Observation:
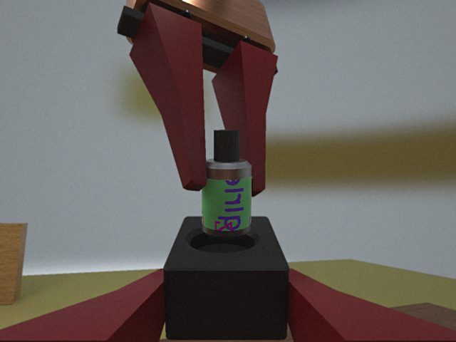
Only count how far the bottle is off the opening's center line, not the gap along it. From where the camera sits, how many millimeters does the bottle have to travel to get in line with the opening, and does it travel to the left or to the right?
1.7 mm, to the left
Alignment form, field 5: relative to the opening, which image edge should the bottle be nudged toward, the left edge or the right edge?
Left edge
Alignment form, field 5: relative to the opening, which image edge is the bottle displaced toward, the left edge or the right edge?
Right edge
